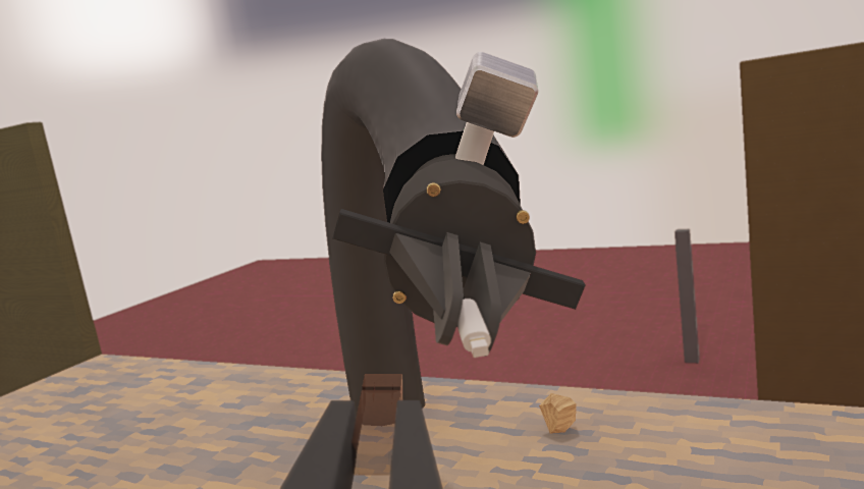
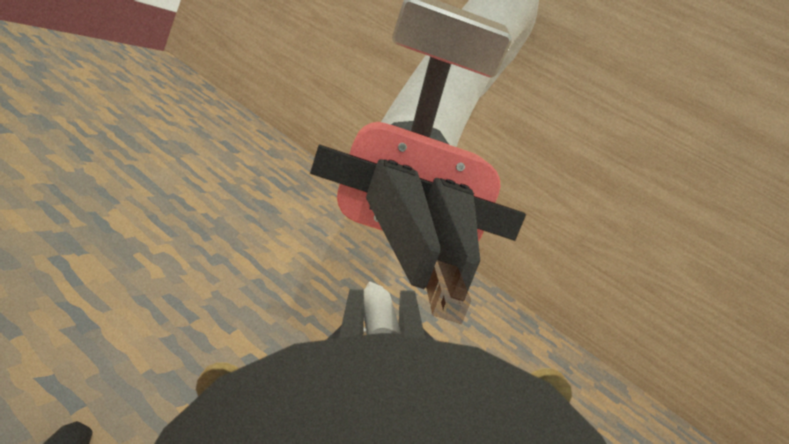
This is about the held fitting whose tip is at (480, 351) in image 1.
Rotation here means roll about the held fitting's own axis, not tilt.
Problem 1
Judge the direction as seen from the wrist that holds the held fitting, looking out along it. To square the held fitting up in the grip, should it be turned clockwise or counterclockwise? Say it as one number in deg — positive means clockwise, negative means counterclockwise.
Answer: -25

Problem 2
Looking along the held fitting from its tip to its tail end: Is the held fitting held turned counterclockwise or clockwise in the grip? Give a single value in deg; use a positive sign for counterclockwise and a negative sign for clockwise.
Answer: 25
